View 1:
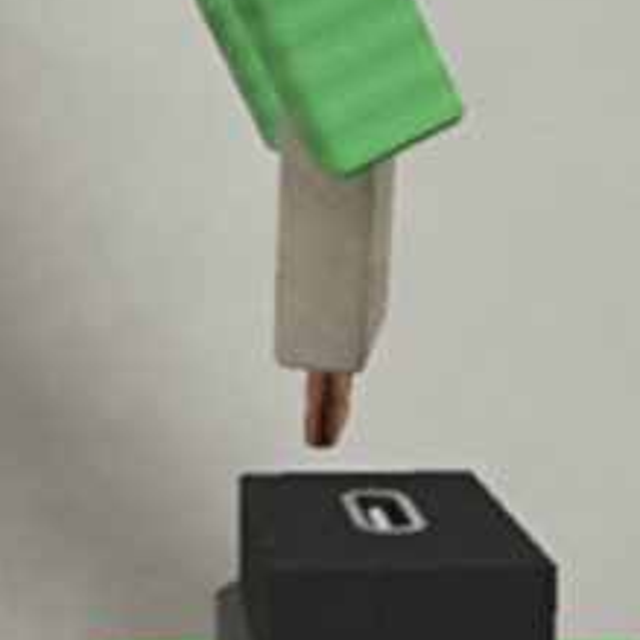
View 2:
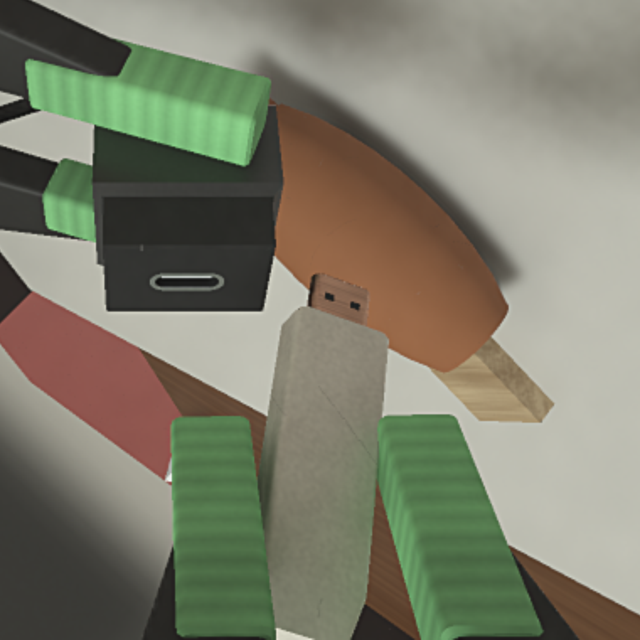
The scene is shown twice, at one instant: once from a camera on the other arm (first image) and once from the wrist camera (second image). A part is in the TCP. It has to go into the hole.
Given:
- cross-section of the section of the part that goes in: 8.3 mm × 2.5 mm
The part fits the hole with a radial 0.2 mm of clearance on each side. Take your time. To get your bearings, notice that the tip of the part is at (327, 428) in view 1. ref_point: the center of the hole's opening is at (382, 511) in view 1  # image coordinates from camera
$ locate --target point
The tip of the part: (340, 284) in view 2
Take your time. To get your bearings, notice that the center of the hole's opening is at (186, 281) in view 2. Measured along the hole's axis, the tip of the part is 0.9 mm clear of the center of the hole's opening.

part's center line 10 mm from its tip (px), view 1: (333, 303)
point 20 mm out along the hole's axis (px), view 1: (386, 195)
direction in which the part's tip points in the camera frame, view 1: [0.02, 0.93, 0.37]
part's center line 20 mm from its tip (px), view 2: (323, 420)
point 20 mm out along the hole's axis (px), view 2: (191, 419)
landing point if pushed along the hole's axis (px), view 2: (339, 278)
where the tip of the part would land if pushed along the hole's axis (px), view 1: (327, 440)
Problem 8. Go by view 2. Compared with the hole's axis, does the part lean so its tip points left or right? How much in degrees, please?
12° right
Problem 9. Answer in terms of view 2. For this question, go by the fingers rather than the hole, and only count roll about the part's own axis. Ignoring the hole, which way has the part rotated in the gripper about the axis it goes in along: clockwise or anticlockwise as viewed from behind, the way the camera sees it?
clockwise
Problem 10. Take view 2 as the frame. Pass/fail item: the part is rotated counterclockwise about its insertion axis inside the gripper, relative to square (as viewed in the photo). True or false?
False
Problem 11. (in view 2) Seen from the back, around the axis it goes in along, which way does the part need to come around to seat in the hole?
Counterclockwise
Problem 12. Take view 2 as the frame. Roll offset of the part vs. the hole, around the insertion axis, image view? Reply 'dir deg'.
cw 17
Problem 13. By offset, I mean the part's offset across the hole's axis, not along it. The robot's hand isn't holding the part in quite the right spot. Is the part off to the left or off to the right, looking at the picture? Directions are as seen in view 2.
It's off to the right.
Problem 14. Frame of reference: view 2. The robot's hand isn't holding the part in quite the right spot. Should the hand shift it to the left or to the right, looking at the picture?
It should shift it to the left.
